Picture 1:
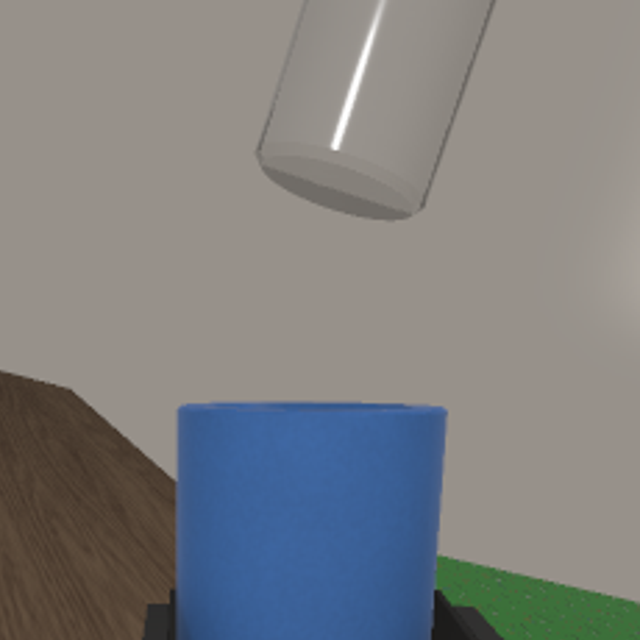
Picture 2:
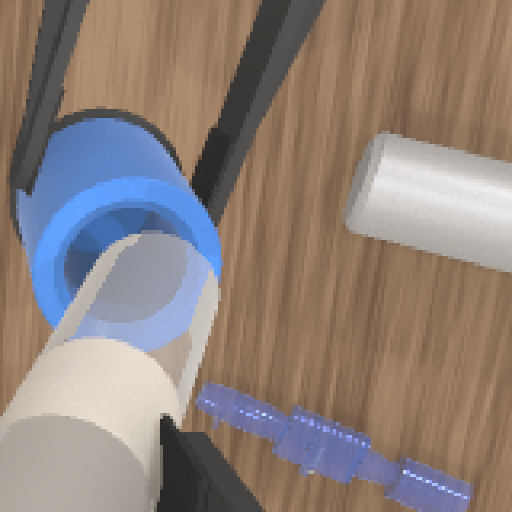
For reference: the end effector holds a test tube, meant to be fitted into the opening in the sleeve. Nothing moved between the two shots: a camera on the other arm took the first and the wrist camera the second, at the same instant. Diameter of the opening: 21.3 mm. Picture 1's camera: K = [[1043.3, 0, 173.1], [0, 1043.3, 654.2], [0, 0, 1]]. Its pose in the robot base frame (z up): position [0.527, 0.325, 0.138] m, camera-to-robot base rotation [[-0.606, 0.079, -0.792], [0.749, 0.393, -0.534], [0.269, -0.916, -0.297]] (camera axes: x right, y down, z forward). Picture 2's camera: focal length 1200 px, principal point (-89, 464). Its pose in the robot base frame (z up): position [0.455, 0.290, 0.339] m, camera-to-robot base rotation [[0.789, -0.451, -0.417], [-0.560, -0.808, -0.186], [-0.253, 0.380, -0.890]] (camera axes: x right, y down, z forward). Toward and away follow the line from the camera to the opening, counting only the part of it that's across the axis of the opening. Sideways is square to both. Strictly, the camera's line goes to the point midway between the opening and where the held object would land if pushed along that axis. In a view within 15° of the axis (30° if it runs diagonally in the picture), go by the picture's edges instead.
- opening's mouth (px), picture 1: (310, 406)
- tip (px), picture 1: (336, 189)
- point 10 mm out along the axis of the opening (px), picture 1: (313, 320)
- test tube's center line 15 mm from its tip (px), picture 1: (383, 49)
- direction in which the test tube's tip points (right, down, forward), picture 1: [-0.31, 0.93, 0.19]
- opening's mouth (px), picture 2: (126, 271)
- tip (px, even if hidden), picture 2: (153, 292)
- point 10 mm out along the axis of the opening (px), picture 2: (135, 292)
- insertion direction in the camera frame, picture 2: [0.01, -0.50, 0.87]
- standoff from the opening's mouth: 23.7 mm
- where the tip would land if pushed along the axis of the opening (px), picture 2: (130, 241)
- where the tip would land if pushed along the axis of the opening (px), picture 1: (327, 407)

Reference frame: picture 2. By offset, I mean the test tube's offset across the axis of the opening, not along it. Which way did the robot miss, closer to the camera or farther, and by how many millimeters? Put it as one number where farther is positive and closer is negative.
-4.8 mm

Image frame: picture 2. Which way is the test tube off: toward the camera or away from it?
Toward the camera, 4.8 mm.

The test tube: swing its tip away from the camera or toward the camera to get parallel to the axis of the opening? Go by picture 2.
toward

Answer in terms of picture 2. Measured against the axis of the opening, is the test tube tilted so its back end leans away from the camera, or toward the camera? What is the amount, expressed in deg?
toward, 9 degrees

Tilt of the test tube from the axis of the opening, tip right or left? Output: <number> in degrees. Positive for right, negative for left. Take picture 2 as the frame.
16

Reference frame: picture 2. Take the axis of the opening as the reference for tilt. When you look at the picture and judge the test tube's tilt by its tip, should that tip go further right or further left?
The tip should go further left.

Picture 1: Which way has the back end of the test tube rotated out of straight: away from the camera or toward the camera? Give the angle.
Away from the camera, 6°

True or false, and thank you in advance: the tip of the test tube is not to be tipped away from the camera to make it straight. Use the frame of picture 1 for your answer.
False
